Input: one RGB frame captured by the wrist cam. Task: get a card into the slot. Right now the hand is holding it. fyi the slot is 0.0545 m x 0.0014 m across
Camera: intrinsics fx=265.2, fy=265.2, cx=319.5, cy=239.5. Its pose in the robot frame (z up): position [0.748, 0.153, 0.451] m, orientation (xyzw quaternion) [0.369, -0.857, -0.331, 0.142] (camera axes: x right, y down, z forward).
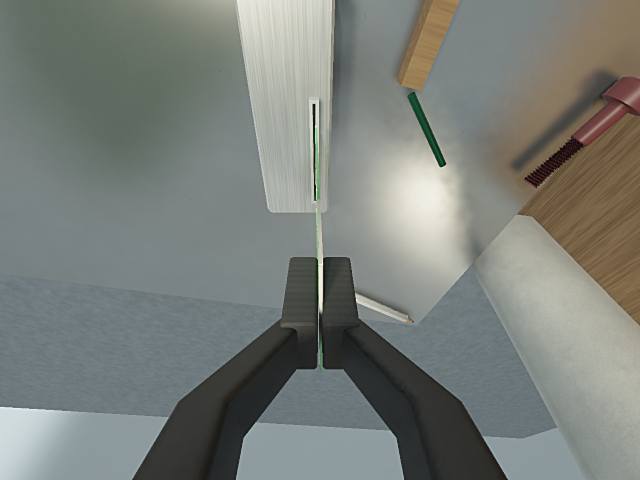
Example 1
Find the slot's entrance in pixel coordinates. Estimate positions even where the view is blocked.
x=314, y=158
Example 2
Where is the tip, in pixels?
x=316, y=179
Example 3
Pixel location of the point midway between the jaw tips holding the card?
x=319, y=279
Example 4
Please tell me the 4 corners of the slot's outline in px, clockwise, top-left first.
x=312, y=106, x=315, y=106, x=316, y=199, x=314, y=199
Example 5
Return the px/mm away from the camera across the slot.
1.8
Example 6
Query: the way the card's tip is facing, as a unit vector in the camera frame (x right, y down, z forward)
[-0.02, -0.66, 0.75]
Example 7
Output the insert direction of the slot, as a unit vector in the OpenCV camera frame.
[0.00, -0.67, 0.74]
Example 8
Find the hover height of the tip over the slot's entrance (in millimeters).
12.2 mm
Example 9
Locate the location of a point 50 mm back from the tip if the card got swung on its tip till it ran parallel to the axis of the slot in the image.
x=315, y=245
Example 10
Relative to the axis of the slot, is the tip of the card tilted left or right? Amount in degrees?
Left, 1°
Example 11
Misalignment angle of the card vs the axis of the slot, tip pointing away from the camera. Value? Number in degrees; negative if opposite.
1
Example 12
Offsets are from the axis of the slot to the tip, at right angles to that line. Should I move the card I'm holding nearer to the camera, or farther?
I should move it nearer.
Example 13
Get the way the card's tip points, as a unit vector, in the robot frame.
[0.01, 0.03, -1.00]
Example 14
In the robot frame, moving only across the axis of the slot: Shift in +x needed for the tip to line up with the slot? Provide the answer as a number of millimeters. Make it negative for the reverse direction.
4.6
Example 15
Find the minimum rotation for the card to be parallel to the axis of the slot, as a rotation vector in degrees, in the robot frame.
[-1, 0, 0]
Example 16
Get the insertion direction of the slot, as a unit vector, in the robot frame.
[0.00, 0.00, -1.00]
